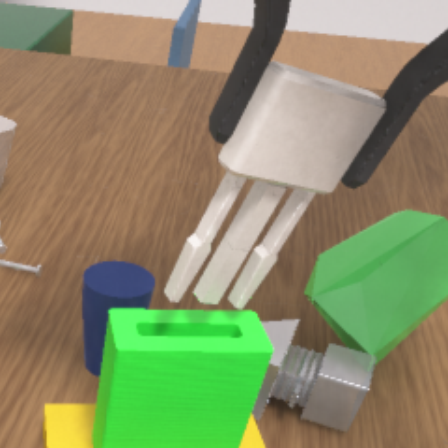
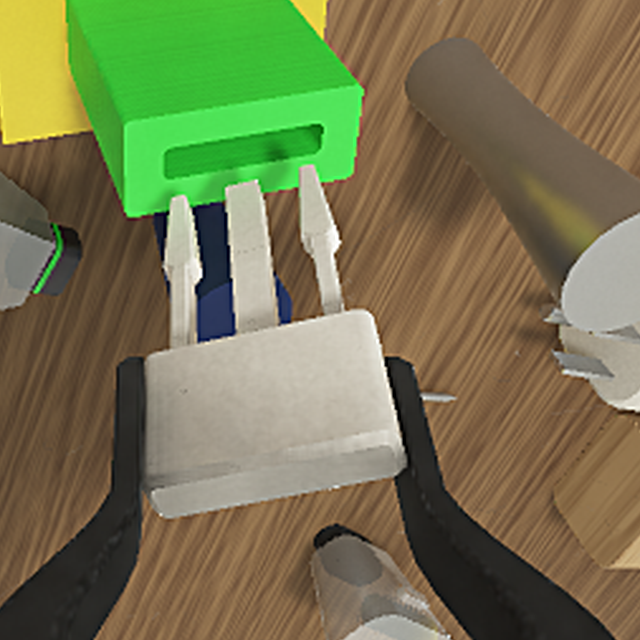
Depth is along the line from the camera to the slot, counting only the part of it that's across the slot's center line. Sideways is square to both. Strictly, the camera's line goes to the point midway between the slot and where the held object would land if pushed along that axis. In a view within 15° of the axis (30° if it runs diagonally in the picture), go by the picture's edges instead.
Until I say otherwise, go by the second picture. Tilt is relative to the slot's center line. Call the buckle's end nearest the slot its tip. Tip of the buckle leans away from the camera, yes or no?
Yes
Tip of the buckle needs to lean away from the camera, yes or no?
No
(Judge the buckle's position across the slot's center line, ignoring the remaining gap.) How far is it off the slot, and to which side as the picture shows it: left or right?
2.9 mm to the left
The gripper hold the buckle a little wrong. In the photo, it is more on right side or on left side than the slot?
Left side
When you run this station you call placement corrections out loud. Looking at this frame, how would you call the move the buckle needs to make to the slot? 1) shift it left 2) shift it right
2
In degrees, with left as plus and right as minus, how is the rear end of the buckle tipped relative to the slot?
+14.2°
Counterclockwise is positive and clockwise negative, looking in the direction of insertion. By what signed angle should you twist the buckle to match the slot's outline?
-17.0°
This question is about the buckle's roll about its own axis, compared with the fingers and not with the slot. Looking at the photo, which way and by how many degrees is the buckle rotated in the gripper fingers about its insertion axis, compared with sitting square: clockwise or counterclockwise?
counterclockwise, 17.0°
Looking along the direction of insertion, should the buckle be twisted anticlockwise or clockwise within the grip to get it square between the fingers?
clockwise
